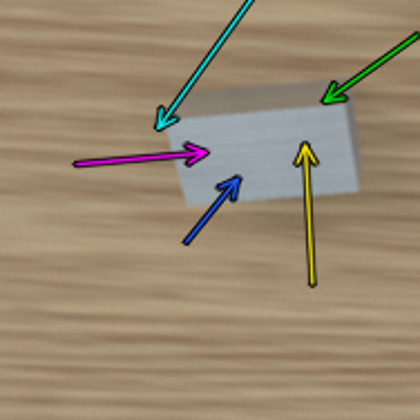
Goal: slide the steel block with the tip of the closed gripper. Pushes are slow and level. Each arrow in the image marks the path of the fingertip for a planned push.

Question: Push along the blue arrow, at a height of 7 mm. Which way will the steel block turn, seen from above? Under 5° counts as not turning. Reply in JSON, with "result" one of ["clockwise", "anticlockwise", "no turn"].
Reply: {"result": "clockwise"}
